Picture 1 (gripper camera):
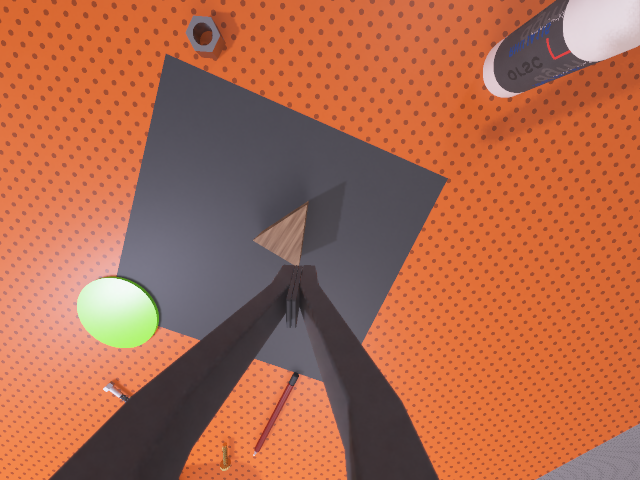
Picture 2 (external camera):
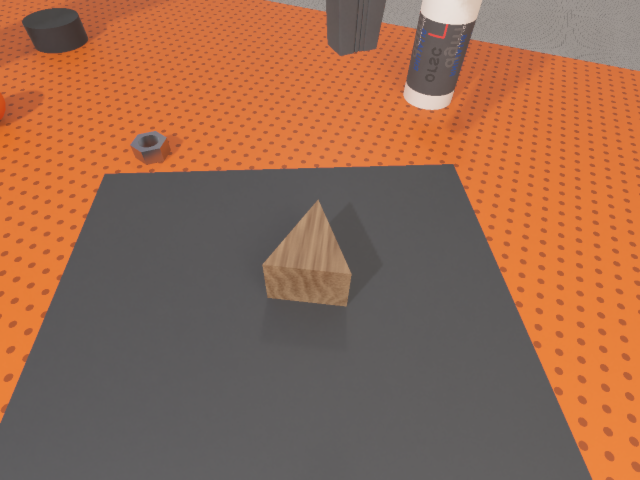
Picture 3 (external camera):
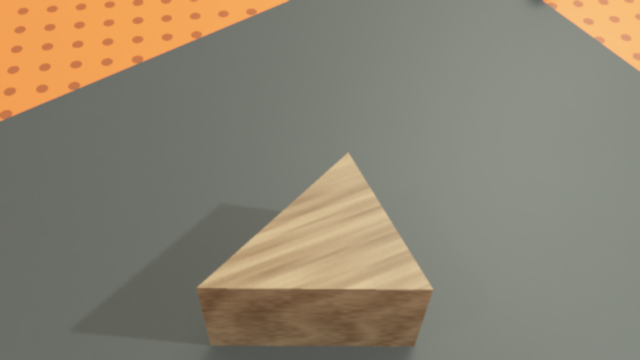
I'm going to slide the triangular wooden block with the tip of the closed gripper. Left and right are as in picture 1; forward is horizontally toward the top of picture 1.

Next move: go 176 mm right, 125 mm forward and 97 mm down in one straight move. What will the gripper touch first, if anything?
The bottle
